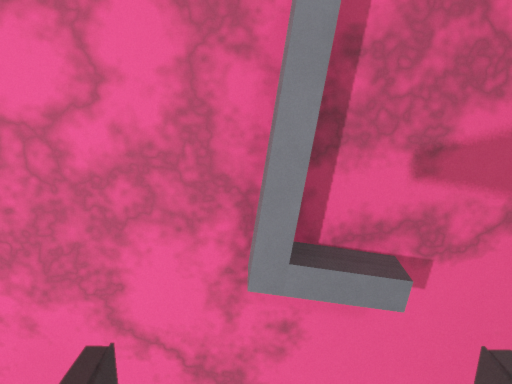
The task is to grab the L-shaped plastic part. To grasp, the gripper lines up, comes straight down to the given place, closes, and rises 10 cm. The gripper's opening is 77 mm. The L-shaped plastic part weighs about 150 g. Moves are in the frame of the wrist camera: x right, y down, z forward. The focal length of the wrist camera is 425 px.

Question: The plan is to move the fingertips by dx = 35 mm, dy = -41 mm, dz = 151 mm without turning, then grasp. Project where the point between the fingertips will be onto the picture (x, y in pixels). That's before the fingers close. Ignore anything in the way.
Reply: (332, 188)

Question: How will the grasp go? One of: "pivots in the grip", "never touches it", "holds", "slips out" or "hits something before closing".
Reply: hits something before closing

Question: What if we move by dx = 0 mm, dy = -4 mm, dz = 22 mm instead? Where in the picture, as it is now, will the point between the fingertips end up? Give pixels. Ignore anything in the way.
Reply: (288, 322)

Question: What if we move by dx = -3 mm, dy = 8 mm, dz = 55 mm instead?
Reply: (273, 327)
